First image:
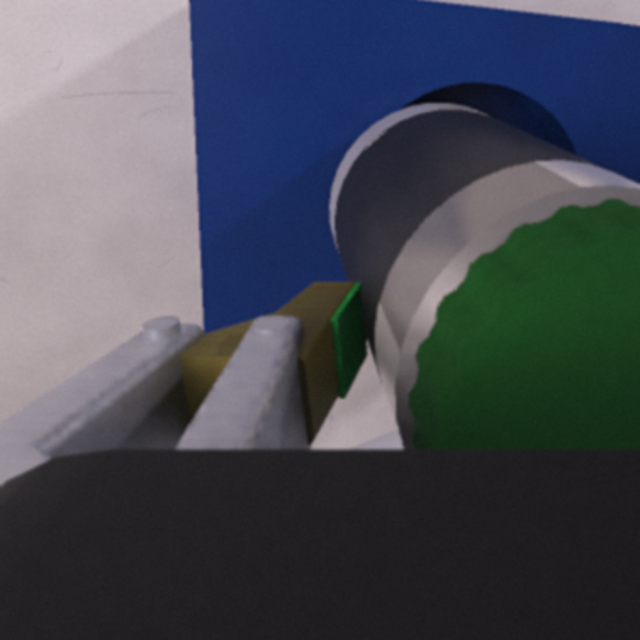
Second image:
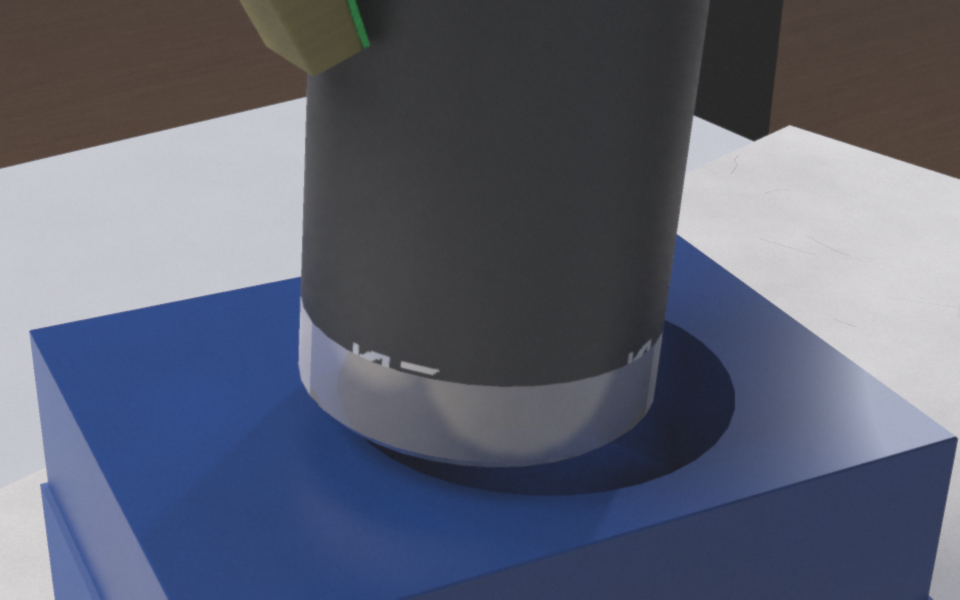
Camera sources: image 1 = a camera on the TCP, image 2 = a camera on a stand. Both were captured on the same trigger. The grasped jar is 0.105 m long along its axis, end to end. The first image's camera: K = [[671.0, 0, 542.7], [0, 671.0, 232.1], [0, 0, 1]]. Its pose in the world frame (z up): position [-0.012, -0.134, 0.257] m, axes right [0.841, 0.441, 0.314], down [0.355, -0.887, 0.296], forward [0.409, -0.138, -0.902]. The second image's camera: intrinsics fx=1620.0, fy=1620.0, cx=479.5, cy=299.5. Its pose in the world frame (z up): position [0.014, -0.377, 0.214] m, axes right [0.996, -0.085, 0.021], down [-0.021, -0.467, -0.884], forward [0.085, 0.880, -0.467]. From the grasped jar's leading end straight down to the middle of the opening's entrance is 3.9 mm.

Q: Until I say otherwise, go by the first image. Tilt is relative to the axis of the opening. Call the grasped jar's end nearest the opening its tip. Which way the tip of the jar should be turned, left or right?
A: It should be turned to the right.
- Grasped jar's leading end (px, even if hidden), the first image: [436, 206]
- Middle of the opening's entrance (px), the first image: [475, 198]
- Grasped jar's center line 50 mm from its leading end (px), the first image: [496, 271]
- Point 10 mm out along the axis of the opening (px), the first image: [484, 208]
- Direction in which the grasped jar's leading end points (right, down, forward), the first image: [-0.37, -0.29, 0.88]
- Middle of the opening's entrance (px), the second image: [535, 382]
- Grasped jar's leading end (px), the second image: [476, 379]
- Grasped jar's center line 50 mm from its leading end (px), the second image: [503, 66]
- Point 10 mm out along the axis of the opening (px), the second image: [538, 326]
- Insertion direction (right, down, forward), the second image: [-0.02, 0.88, 0.47]
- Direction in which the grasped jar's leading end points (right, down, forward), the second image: [-0.08, 0.90, 0.44]
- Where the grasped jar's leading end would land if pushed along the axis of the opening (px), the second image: [476, 401]
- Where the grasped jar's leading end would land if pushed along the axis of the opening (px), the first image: [434, 202]
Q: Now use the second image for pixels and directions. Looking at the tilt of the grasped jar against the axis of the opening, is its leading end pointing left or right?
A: Left
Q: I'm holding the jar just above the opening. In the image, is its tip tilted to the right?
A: No
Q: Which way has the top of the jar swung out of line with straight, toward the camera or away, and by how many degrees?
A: Away from the camera, 2°
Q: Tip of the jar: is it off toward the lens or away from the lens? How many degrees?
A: Toward the lens, 2°
